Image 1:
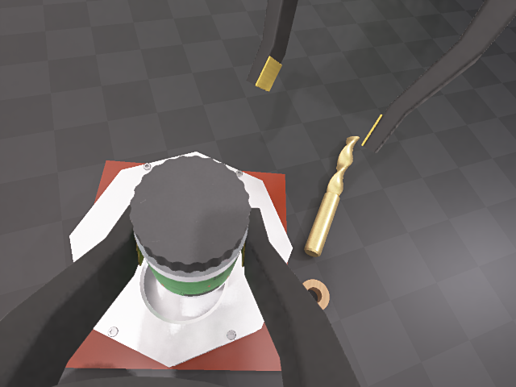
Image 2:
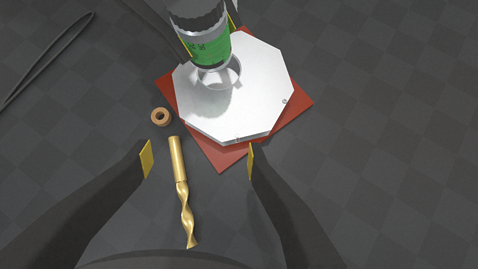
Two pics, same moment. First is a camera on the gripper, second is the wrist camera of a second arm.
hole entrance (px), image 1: [185, 277]
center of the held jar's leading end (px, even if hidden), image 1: [194, 256]
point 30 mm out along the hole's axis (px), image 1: [180, 264]
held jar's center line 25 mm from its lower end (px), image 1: [193, 242]
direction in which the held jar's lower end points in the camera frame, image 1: [-0.16, 0.44, 0.88]
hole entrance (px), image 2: [218, 69]
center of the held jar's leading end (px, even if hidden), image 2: [210, 54]
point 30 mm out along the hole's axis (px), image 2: [215, 52]
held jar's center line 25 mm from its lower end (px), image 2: [205, 36]
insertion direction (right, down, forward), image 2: [0.00, 0.25, 0.97]
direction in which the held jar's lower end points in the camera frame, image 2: [0.05, 0.23, 0.97]
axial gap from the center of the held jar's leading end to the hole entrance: 35.9 mm
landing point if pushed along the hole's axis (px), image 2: [215, 74]
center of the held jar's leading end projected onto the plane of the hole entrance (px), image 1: [197, 273]
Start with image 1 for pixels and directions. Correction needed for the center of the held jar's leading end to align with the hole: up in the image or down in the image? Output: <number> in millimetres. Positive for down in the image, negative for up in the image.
2.9
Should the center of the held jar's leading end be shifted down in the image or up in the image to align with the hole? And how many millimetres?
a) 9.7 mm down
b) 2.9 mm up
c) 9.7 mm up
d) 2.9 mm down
d
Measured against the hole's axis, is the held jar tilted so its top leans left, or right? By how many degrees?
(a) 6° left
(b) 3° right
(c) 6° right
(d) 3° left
b
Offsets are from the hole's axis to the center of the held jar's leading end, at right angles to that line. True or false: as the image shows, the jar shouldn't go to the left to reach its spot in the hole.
False
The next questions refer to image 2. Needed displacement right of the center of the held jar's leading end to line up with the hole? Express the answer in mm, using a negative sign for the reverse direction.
5.1
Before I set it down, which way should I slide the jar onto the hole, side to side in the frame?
Right
